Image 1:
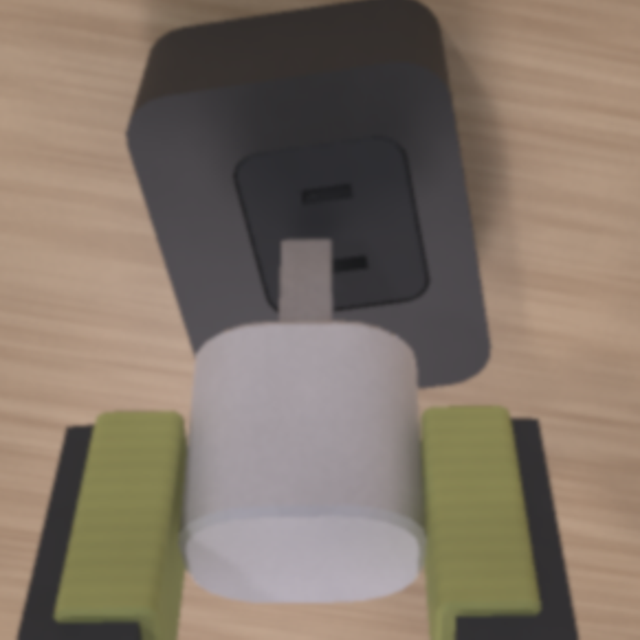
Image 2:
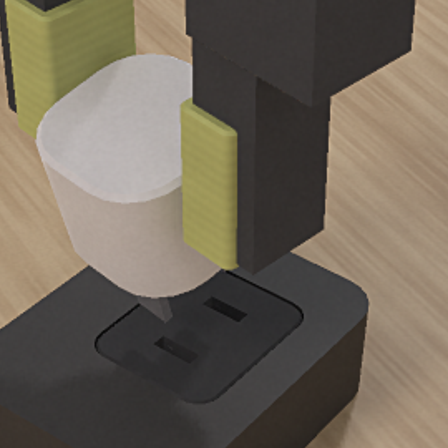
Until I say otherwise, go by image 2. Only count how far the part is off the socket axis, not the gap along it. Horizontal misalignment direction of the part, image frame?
left
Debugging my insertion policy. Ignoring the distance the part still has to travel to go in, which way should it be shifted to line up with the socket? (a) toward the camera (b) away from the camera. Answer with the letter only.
a
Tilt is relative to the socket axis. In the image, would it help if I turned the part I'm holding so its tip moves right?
No
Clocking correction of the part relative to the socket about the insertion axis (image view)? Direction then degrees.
CCW 9 deg
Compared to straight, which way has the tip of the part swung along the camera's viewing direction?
Away from the camera
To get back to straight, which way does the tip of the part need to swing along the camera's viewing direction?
Toward the camera
